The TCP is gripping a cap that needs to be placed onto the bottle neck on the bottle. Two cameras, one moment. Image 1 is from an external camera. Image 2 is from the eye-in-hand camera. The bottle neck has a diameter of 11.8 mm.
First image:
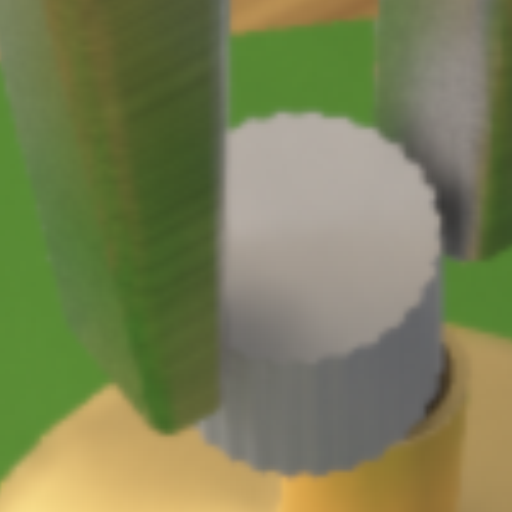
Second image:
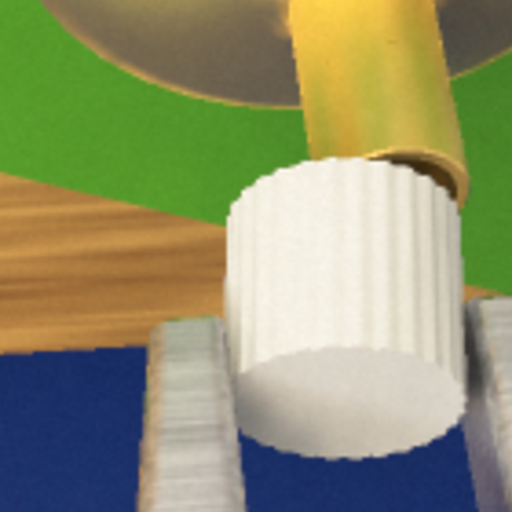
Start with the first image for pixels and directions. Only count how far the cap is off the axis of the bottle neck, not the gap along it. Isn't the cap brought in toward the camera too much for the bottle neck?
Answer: Yes
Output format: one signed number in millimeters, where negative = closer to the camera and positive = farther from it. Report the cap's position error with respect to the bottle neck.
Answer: -1.4
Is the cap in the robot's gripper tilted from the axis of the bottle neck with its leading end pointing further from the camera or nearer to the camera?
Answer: further
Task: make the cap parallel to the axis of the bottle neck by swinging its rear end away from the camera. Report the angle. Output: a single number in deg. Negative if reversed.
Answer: 7.5
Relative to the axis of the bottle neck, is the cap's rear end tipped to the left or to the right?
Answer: left
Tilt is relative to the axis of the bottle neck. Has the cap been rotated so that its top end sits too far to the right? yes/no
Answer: no
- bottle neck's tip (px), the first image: (377, 370)
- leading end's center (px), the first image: (305, 354)
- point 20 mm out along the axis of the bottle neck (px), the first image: (387, 178)
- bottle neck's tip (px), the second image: (394, 199)
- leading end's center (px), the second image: (343, 225)
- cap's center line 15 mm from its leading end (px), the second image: (344, 402)
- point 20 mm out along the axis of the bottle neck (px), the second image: (433, 421)
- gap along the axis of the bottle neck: 3.3 mm
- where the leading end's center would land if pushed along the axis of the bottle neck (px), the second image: (337, 189)
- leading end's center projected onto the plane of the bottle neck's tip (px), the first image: (304, 385)
